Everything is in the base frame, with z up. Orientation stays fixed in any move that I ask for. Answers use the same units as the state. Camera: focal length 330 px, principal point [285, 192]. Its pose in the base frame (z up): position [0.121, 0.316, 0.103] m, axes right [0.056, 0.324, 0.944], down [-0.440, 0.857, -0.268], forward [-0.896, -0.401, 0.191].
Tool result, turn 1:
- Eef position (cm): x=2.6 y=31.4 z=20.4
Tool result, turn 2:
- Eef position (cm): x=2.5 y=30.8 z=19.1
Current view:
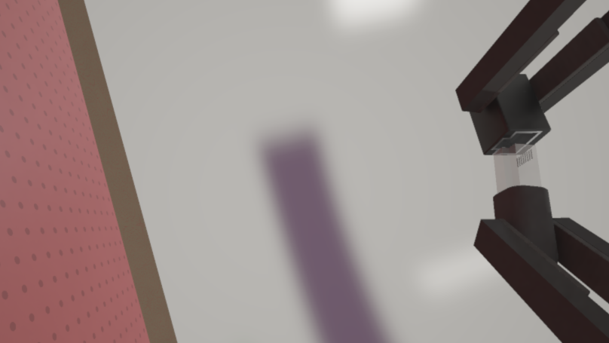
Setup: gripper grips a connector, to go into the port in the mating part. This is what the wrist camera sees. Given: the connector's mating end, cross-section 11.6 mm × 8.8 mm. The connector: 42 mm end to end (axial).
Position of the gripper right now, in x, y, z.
x=2.5 y=30.8 z=19.1
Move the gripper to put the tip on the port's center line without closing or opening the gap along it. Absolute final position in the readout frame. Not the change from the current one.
x=2.7 y=30.8 z=19.1
